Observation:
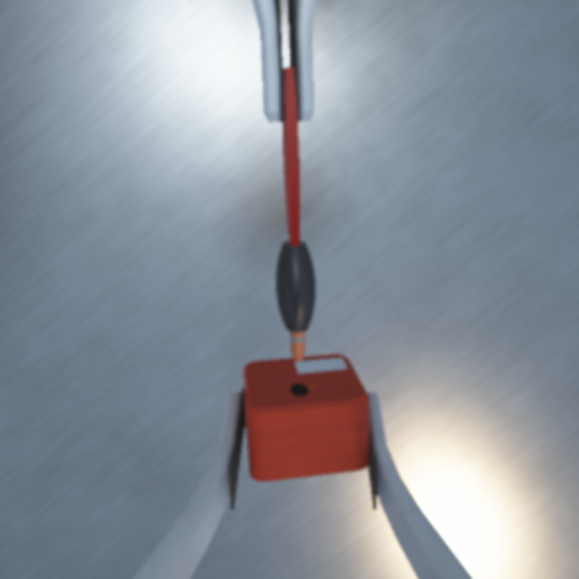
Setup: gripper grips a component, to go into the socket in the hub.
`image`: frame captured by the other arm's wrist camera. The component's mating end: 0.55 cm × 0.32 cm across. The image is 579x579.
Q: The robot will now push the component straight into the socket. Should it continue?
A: Yes. It's lined up and straight, so guide it straight in.
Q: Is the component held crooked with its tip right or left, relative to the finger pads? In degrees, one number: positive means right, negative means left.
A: 0.0
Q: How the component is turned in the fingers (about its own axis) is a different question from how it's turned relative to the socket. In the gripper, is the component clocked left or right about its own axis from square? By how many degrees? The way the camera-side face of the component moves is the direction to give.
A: Hard to tell from this view: probably between 25.0 degrees left and 8.0 degrees right. I'd look again from closer, or from another side.
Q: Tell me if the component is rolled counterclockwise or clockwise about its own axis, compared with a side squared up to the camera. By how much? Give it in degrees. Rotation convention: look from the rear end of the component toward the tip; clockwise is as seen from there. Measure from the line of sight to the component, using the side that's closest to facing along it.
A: Unclear from this view: probably between 0.0 degrees and 33.0 degrees counterclockwise. A closer look or another angle would help.
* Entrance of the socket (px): [299, 389]
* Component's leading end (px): [298, 357]
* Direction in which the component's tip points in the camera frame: [0.03, 0.99, 0.17]
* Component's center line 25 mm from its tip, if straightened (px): [294, 243]
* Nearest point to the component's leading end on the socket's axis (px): [298, 357]
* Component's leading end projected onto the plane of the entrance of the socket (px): [299, 389]
